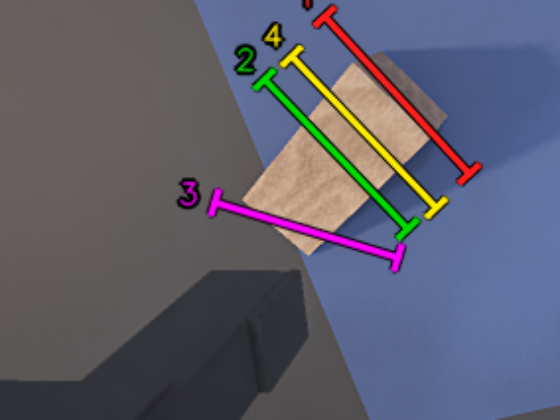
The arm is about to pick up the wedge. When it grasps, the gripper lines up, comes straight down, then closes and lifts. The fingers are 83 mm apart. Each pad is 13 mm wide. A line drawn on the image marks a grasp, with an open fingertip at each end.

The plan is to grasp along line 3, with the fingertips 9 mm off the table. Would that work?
No
